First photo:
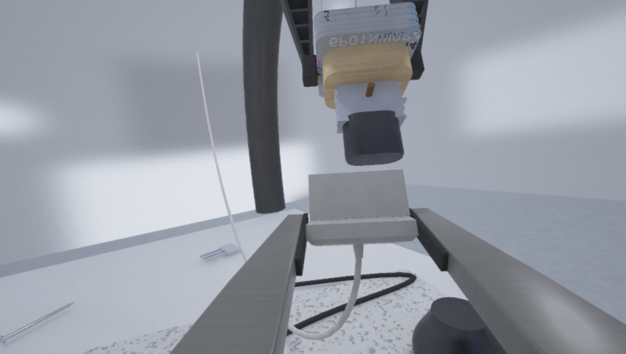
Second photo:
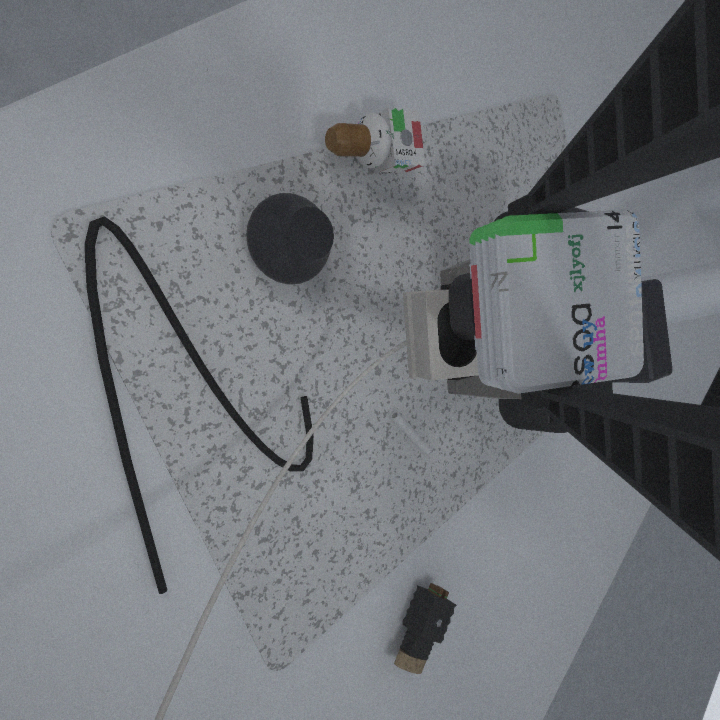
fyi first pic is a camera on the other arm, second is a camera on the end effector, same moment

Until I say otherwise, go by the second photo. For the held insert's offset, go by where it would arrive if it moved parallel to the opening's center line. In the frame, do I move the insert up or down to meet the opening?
down

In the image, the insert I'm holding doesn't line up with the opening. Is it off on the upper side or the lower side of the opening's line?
upper
